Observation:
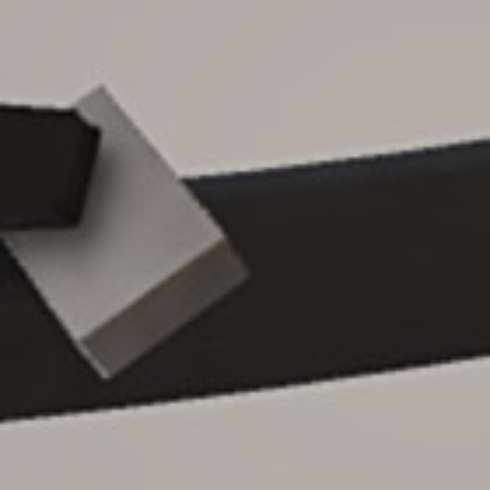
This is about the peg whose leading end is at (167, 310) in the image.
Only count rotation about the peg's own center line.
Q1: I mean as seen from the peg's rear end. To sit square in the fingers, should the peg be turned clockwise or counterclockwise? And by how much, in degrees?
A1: clockwise, 4°
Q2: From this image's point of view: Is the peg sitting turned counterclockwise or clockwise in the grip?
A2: clockwise
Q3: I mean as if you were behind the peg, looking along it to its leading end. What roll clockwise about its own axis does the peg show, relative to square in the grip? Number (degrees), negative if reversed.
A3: -4
